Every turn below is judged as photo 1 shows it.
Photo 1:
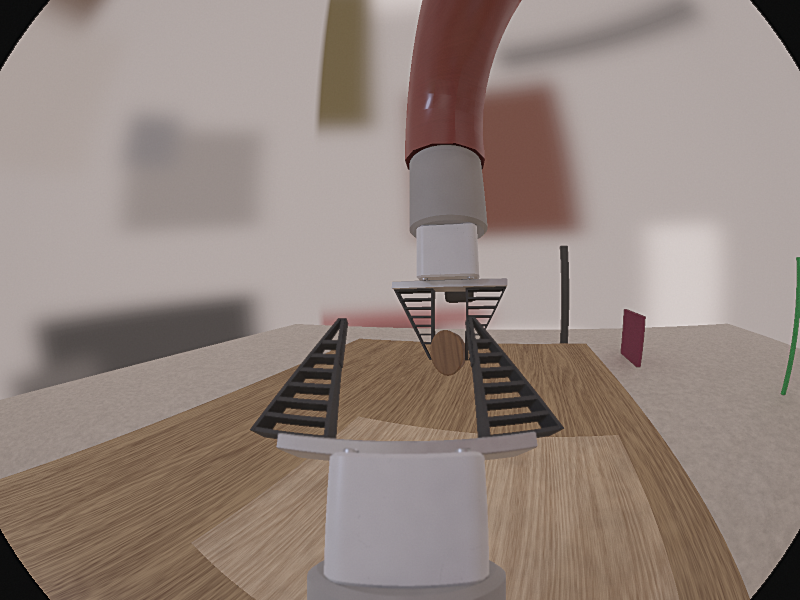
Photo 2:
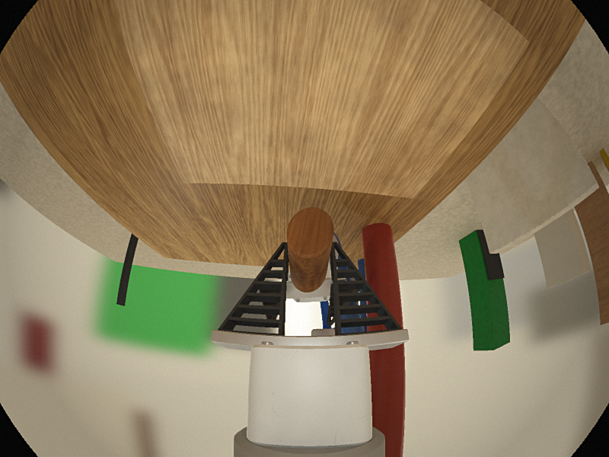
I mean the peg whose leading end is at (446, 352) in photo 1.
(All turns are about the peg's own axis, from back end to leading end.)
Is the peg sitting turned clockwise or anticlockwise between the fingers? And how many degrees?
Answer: anticlockwise, 9°
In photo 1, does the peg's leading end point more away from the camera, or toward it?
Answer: toward
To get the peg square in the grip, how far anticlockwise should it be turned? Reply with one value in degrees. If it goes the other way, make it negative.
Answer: -9
